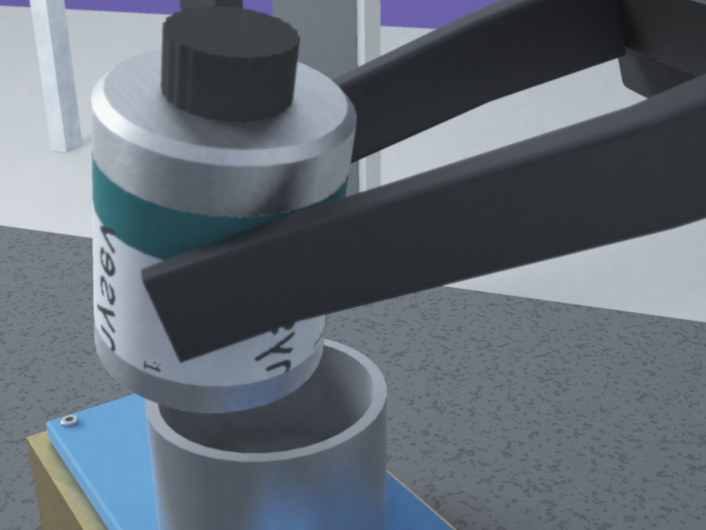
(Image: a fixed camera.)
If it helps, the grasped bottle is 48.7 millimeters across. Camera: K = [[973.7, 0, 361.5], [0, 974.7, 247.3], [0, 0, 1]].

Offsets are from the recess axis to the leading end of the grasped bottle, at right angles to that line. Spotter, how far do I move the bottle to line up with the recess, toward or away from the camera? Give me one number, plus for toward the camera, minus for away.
-10.4 mm
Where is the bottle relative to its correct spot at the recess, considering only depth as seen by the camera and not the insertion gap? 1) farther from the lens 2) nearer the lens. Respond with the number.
2
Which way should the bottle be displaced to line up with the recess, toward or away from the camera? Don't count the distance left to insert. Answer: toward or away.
away
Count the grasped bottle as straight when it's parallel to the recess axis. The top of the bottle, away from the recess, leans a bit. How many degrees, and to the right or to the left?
7° to the right
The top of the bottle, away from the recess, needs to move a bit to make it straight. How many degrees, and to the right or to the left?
7° to the left
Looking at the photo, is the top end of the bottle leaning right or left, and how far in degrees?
Right, 7°
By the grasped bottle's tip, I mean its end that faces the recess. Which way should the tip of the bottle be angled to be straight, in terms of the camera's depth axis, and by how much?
Toward the camera, 11°
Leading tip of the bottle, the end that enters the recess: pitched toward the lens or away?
Away
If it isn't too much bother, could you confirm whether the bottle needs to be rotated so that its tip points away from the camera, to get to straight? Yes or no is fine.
No
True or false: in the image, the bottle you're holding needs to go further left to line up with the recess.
False
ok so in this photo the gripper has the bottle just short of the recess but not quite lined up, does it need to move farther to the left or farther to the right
farther to the right
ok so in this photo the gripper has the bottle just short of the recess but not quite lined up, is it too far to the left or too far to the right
too far to the left
